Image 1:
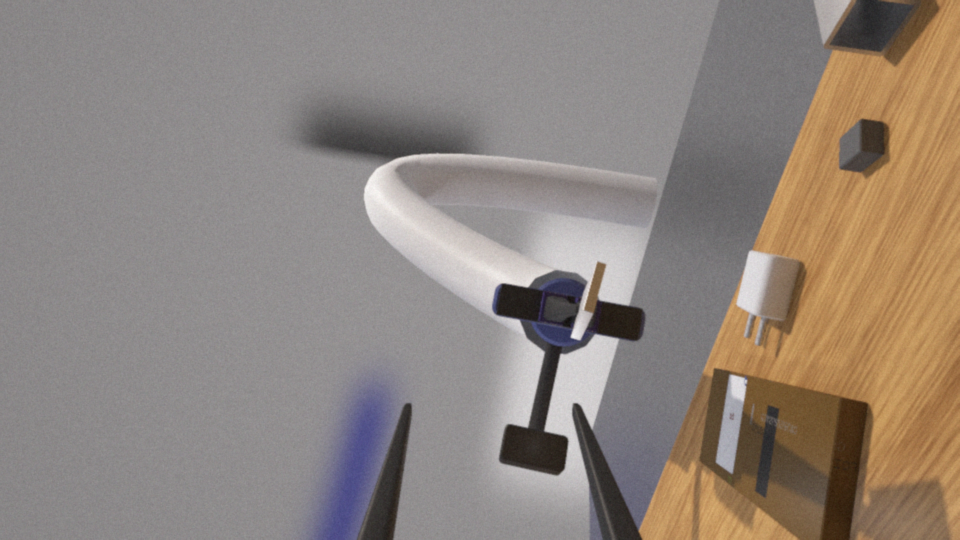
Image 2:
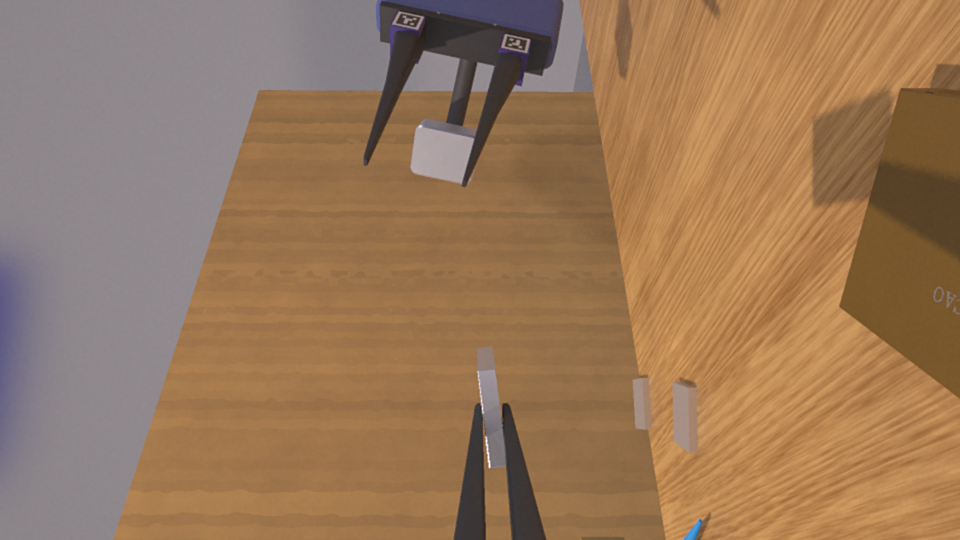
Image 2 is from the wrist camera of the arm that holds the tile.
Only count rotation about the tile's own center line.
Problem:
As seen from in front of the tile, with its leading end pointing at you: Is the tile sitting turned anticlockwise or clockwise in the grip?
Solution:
Clockwise
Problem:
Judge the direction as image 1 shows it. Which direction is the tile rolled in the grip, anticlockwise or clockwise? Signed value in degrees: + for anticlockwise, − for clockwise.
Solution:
-7
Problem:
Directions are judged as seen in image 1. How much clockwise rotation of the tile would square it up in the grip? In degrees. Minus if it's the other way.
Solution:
-7
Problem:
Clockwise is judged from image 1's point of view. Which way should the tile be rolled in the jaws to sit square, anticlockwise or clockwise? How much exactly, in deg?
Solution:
Anticlockwise, 7°
